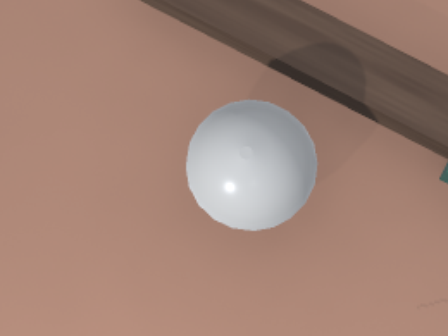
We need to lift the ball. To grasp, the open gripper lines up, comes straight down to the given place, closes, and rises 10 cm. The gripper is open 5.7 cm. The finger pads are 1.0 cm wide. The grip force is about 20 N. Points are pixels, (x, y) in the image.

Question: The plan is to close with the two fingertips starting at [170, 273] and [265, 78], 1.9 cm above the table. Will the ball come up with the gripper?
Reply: Yes
